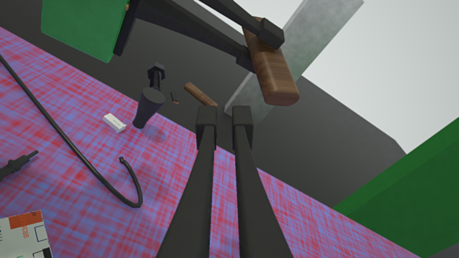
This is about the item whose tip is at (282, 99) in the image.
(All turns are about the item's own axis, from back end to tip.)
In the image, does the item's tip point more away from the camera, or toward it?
Toward

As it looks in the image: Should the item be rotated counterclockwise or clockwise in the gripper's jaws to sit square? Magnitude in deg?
14 deg clockwise

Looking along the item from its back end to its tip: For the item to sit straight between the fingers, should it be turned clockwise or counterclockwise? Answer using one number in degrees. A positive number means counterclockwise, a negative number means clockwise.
14
